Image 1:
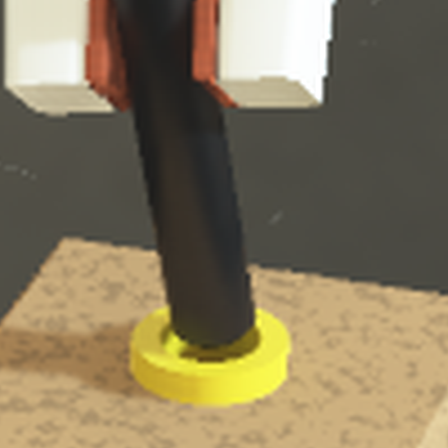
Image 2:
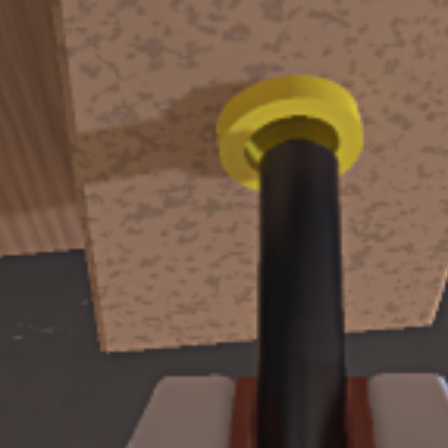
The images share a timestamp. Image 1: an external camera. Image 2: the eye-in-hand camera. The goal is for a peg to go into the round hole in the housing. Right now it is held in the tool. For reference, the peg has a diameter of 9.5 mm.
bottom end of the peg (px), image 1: (215, 333)
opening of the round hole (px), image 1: (210, 337)
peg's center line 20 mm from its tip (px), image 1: (189, 182)
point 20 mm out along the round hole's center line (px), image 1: (213, 176)
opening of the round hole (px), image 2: (292, 147)
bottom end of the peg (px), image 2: (298, 152)
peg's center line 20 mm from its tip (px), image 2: (300, 304)
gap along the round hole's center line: 0.7 mm
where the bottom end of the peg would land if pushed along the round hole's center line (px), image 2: (297, 148)
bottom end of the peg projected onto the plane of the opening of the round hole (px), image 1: (215, 339)
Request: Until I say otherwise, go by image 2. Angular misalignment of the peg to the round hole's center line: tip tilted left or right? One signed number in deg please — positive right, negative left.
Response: +8
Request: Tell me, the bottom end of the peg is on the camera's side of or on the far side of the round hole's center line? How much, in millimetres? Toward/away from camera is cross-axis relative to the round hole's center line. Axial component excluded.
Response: 0.2 mm to the far side
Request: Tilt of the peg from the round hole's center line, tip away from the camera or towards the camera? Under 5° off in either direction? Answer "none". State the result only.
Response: towards
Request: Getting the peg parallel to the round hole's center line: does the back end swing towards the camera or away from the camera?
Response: towards
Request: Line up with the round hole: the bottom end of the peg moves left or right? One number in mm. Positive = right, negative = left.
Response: -0.6
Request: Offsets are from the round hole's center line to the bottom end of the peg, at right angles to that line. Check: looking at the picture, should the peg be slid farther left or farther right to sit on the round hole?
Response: Farther left
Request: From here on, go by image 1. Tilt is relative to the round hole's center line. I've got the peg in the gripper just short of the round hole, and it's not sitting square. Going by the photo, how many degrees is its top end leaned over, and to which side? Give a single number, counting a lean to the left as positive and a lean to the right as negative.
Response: 9°
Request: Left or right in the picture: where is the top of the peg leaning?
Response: Left
